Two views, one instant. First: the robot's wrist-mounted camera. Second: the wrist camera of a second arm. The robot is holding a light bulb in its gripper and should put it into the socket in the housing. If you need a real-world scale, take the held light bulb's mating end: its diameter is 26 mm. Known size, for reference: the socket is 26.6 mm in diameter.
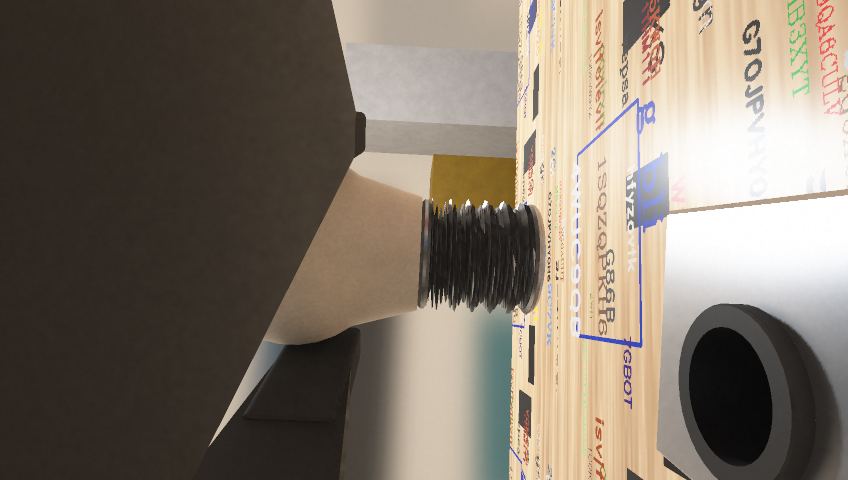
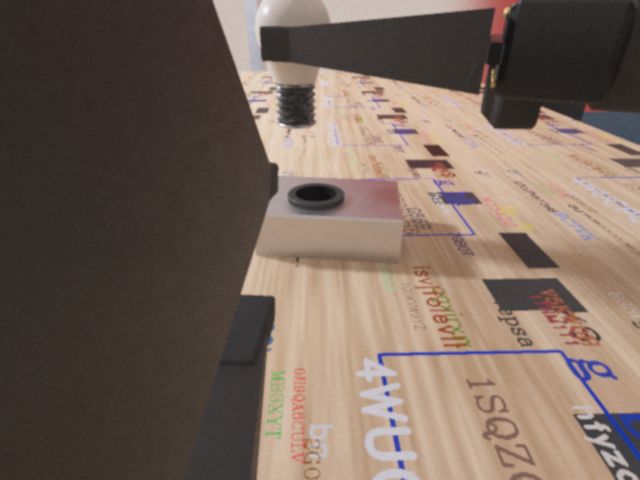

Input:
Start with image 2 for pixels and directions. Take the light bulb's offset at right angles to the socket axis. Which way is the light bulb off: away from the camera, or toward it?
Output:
away
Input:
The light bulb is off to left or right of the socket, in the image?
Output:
Left
